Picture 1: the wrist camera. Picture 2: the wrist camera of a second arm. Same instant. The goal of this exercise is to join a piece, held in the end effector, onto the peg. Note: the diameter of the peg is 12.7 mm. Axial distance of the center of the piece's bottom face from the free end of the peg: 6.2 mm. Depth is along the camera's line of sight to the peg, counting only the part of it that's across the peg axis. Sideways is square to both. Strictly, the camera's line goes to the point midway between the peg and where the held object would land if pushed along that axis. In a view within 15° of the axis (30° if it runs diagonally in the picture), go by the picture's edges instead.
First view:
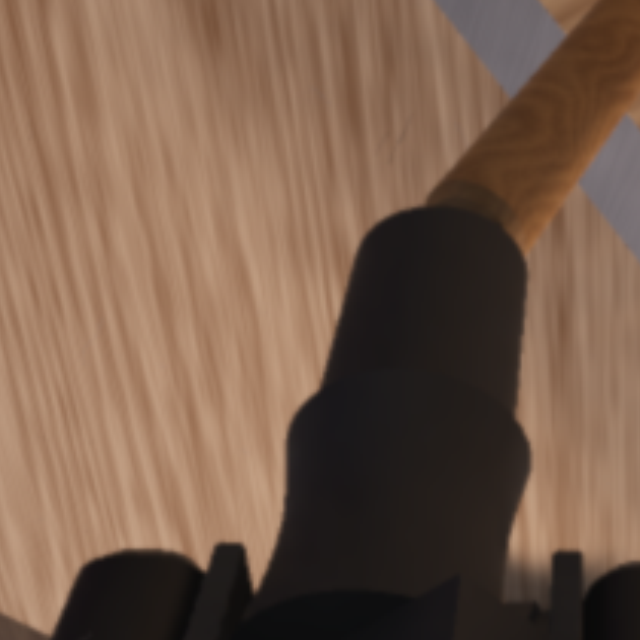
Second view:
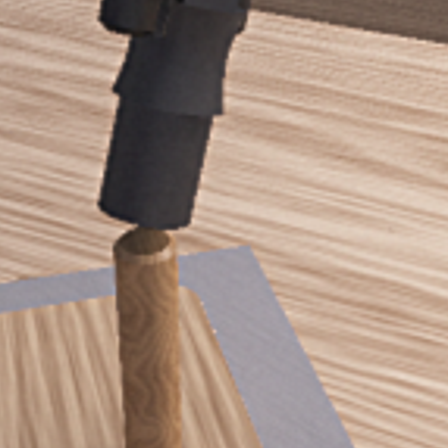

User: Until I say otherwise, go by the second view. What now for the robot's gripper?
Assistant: Tilt the piece's tail end 14 degrees to the left and 17 degrees toward the viewer, pivoting on its leading end. Then push it straight on.
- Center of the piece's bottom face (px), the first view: [441, 271]
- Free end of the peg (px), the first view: [468, 236]
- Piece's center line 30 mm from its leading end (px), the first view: [396, 529]
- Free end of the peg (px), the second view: [144, 240]
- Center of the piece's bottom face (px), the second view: [143, 214]
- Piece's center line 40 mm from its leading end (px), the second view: [186, 12]
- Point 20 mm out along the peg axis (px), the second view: [141, 153]
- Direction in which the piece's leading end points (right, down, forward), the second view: [-0.21, 0.95, 0.22]
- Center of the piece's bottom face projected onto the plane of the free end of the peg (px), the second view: [144, 240]
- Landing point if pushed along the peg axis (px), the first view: [468, 236]

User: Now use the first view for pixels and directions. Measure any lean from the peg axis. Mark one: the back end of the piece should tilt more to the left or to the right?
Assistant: left

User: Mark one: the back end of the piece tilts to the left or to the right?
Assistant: right
